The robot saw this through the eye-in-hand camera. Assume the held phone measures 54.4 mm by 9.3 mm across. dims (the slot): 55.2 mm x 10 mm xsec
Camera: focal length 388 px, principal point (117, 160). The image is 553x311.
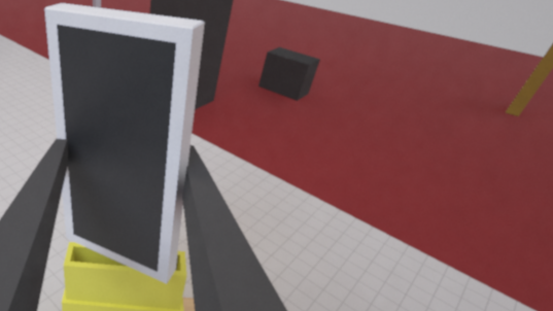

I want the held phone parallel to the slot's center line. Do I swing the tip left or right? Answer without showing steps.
left
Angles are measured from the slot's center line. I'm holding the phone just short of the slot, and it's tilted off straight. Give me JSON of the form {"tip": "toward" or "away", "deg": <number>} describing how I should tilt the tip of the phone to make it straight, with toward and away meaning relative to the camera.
{"tip": "away", "deg": 3}
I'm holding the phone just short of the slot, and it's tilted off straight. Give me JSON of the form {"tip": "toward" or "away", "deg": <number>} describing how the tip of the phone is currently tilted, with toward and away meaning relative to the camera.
{"tip": "toward", "deg": 3}
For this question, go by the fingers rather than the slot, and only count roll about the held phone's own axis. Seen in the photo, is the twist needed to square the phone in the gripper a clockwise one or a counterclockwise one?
It's a counterclockwise twist.
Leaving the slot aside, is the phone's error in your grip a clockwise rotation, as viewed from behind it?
Yes
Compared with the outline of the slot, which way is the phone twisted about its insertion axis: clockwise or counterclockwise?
It's twisted clockwise.
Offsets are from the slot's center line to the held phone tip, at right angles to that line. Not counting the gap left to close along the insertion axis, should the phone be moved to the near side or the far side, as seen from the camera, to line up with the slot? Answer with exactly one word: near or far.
far
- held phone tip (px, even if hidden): (118, 253)
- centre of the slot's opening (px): (125, 258)
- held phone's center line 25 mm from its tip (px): (118, 212)
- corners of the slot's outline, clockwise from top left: (73, 246), (179, 255), (180, 270), (69, 261)
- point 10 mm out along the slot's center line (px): (126, 244)
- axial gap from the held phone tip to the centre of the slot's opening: 12 mm
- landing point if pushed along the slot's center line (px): (117, 269)
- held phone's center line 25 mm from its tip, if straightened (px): (120, 214)
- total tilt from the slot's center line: 4°
